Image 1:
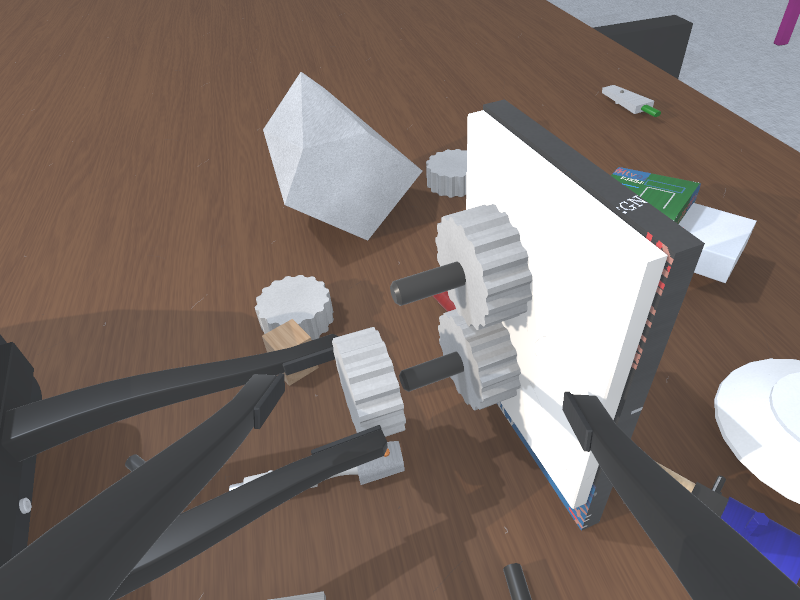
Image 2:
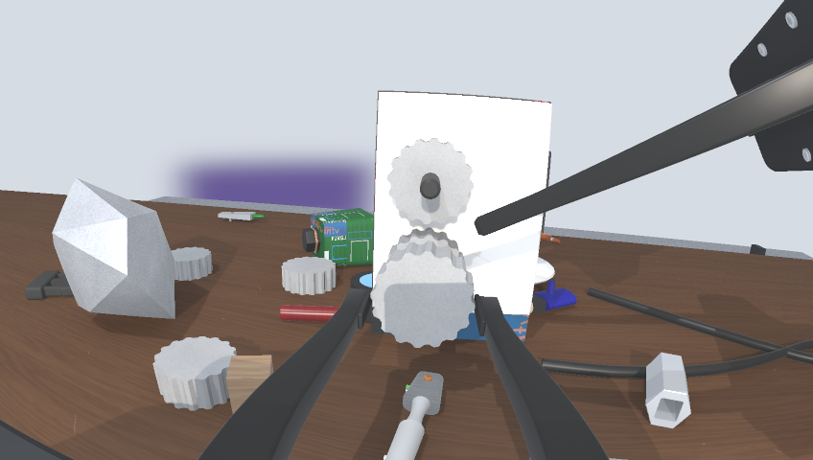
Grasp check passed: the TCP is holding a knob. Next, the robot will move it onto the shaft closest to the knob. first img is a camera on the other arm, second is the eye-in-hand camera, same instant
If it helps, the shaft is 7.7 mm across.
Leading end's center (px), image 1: (387, 378)
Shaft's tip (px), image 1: (402, 382)
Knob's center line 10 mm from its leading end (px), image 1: (359, 387)
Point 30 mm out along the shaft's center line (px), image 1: (317, 412)
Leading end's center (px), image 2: (425, 287)
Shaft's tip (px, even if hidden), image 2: (424, 294)
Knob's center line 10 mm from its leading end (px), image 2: (423, 297)
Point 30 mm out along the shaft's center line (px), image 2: (422, 329)
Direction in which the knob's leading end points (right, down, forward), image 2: [0.10, -0.22, 0.97]
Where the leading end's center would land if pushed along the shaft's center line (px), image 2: (425, 282)
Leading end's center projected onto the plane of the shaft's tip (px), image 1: (401, 373)

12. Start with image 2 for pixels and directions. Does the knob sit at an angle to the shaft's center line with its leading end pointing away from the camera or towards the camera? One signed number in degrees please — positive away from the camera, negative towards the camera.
1

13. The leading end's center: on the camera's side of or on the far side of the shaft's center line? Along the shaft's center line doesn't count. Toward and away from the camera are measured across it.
Camera's side

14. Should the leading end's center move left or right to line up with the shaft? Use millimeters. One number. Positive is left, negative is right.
0.2

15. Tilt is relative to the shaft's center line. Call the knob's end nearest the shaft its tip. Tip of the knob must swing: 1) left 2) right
1

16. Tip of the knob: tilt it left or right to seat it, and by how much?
Left by 2°
